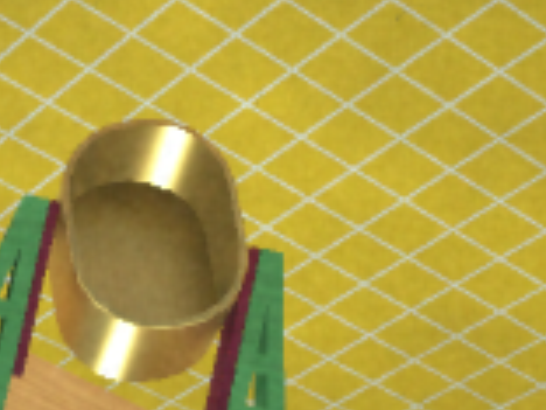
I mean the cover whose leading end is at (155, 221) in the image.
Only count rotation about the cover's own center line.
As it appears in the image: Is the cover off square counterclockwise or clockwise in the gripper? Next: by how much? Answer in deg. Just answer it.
Counterclockwise, 18 degrees
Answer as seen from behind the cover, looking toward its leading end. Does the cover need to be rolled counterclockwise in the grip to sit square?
Yes
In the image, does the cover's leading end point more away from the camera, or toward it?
Toward
